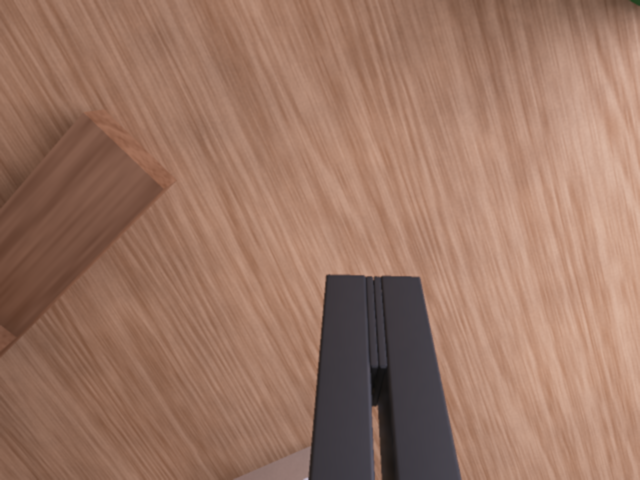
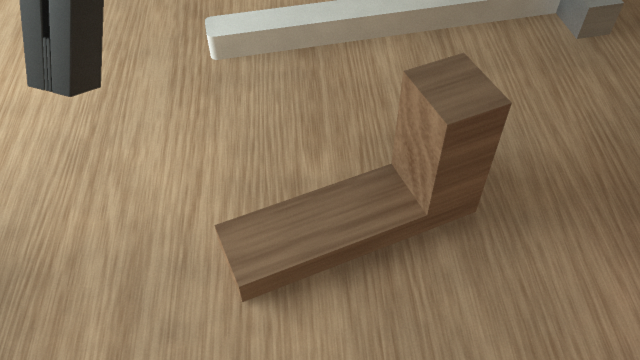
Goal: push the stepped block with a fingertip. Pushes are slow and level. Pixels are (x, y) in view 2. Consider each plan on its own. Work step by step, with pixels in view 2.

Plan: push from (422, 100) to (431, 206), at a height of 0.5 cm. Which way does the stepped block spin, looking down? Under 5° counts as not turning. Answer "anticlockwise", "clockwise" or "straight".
Center of mass: (397, 177)
Looking along the push, its line passes 1.9 cm left of the center of mass.
Pushing on the left turns it clockwise.
Answer: clockwise

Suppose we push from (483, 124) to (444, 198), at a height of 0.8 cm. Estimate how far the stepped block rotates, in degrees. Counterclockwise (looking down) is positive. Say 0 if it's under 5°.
Center of mass: (397, 177)
Looking along the push, its line passes 2.1 cm left of the center of mass.
Pushing on the left turns it clockwise.
Answer: -14

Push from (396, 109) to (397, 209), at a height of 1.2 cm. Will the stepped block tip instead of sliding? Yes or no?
Center of mass: (397, 177)
The push is 1.2 cm up, and the edge of the base is 2.1 cm past the center of mass.
Tipping takes table friction over about 1.8, and most tables have less.
Answer: No
